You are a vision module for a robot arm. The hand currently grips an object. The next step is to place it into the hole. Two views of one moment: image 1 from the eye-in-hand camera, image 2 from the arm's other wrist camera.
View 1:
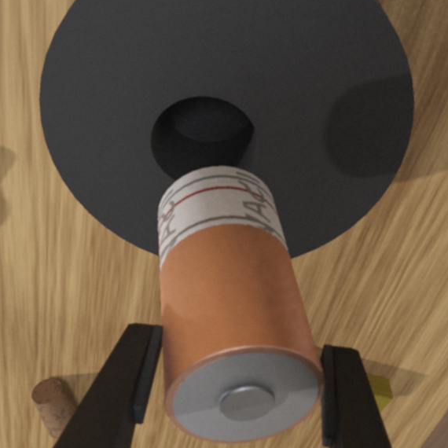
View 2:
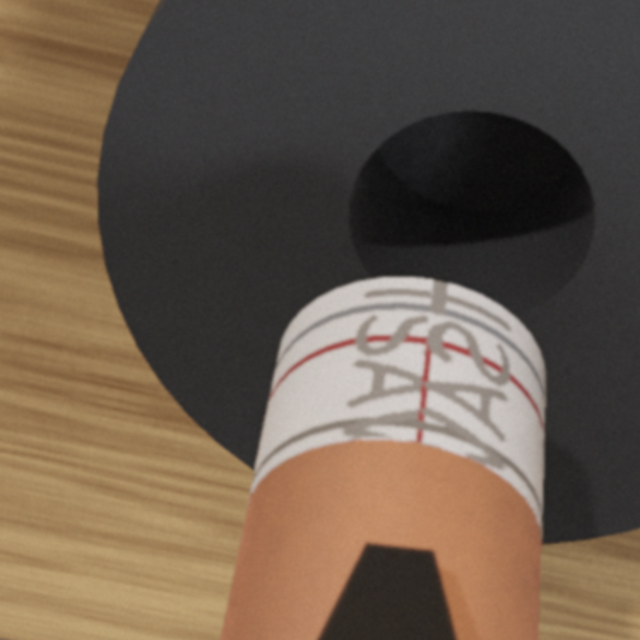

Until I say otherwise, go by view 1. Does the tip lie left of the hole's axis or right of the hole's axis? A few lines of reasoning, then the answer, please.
Tip at (216, 214), hole at (204, 145)
Gap along the axis ≈ 27.4 mm
Pushed straight in, it lands at (219, 161)
Its miss has a component of 16.2 px right
Scale that way ≈ 3.17 px/mm
Offset = 16.2 / 3.17 = 5.1 mm
Final answer: right
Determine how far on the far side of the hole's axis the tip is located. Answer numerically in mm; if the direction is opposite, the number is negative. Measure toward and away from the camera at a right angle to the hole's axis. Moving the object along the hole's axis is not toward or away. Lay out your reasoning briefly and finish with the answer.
View 1: tip at (216, 214), hole at (204, 145)
View 2: tip at (410, 374), hole at (470, 223)
Let g be the gap along the axis, d the offset away from view 1's camera, and s the offset to the right in view 1
s ≈ 5.1 mm
In view 1 it looks 19.0 mm out along the axis: 0.52 g + 0.85 d - 0.02 s = 19.0
In view 2 it looks -6.0 mm across the axis (right is positive): -1.0 d - 0.07 s = -6.0
Solving: g = 27.5 mm, d = 5.6 mm
Final answer: 5.6
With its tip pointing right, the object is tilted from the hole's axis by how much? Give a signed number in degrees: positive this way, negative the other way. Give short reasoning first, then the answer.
Tip at (216, 214)
50 mm back along its center line: (239, 356)
If it were straight, that would be at (209, 356)
The difference has a component of 29.9 px right
At about 4.62 px/mm, that's 29.9 / 4.62 = 6.5 mm
Its rear end leans asin(6.5 / 50) = 7° that way, so its tip points left
Final answer: -7
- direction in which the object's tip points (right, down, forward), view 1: [-0.13, -0.62, 0.78]
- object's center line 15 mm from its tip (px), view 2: (400, 468)
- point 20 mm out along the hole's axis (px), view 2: (464, 311)
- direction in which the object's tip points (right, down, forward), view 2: [0.10, -0.76, 0.64]
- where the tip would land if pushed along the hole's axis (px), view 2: (425, 249)
